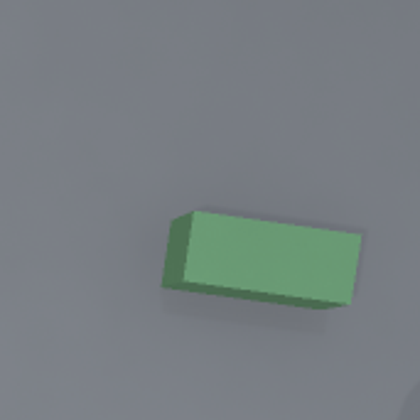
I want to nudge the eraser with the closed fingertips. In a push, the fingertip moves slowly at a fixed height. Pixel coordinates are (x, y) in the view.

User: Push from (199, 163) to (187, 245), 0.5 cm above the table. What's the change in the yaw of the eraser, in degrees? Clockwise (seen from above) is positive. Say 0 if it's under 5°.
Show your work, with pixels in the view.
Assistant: In the view, it goes mostly down.
The center of mass is at (259, 261).
The push's line passes left of the center of mass.
Pushing down, left of the center of mass, turns it counterclockwise.
Answer: -28
